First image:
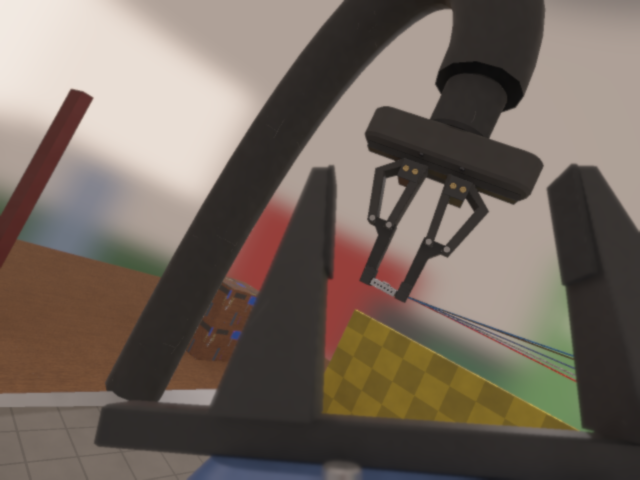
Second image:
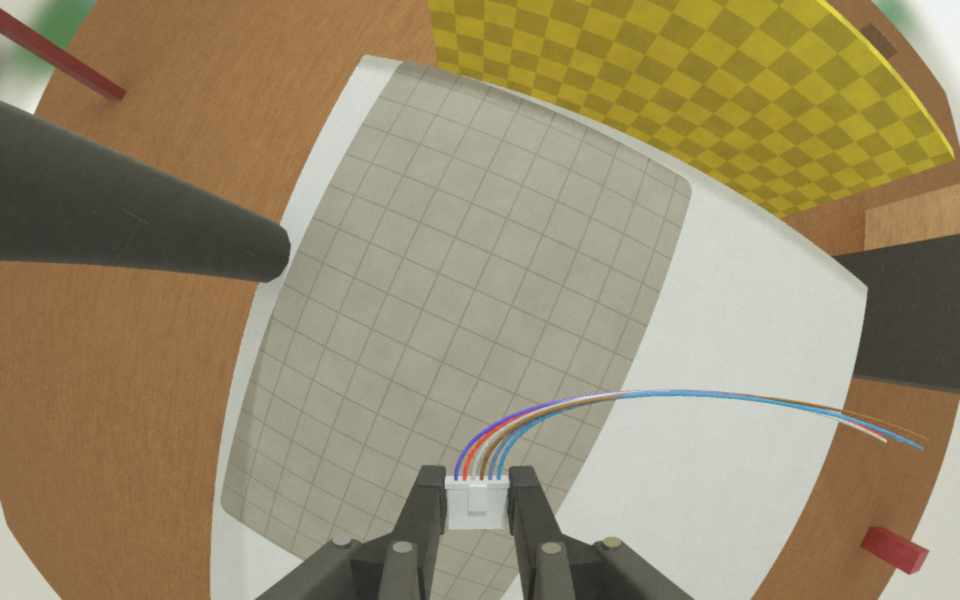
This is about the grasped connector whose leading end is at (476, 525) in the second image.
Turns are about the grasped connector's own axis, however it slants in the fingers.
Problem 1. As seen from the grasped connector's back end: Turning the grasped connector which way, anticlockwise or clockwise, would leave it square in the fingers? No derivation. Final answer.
Clockwise

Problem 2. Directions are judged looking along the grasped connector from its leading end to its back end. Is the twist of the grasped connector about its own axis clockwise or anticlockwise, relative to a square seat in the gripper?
Clockwise
